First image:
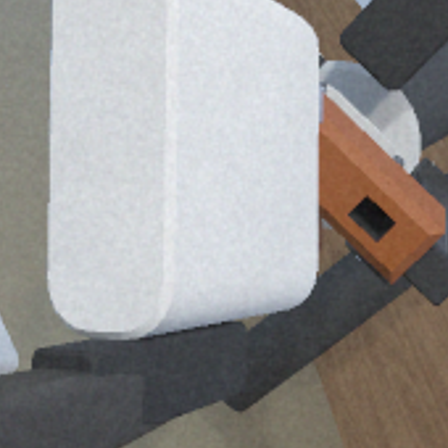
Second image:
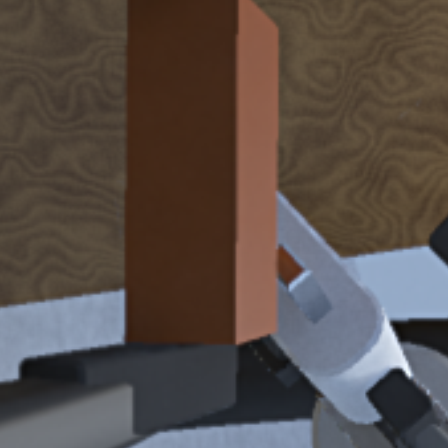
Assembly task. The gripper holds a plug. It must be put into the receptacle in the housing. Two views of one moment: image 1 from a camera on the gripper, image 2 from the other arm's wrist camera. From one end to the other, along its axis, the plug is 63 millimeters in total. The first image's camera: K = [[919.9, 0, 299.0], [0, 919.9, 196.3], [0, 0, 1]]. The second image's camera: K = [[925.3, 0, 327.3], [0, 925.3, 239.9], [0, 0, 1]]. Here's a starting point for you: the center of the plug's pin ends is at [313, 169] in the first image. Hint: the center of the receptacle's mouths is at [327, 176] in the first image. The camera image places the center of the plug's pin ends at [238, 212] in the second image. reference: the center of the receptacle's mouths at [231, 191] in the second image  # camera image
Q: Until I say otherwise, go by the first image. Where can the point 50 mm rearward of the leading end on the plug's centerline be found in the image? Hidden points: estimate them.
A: [167, 141]

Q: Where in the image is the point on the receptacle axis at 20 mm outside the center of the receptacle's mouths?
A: [312, 199]

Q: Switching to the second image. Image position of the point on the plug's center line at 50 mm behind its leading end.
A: [308, 309]

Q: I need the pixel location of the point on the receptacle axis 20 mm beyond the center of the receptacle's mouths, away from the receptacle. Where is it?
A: [267, 200]

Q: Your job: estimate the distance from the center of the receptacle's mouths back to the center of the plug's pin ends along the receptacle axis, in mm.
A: 3.8 mm

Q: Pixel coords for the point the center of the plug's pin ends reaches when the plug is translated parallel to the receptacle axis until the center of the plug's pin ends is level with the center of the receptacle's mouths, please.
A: [231, 211]

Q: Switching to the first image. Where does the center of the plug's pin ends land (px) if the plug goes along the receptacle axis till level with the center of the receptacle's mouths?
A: [315, 165]

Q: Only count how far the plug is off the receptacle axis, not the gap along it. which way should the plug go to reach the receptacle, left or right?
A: right

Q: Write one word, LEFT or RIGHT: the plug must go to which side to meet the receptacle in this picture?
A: RIGHT

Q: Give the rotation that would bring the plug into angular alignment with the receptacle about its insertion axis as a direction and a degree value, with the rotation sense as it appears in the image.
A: anticlockwise 44 deg

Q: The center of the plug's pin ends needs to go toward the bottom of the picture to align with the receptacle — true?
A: yes

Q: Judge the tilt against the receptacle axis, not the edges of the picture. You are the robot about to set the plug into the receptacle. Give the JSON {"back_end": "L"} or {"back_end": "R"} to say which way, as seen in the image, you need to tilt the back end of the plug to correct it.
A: {"back_end": "R"}

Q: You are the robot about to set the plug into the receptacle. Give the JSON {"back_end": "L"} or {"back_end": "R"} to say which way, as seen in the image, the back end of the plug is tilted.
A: {"back_end": "L"}

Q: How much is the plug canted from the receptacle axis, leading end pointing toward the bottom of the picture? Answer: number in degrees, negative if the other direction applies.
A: 13
